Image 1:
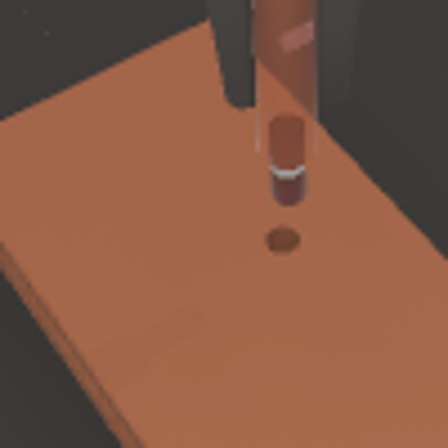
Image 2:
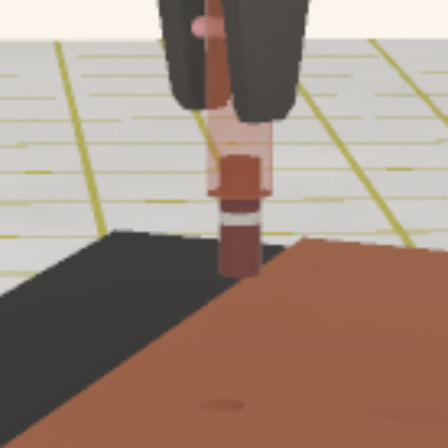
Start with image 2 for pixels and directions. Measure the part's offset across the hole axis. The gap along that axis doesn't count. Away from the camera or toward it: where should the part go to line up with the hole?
Toward it
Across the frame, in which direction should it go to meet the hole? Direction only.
left
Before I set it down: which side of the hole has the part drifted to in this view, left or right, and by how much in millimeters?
Right, 1 millimeter
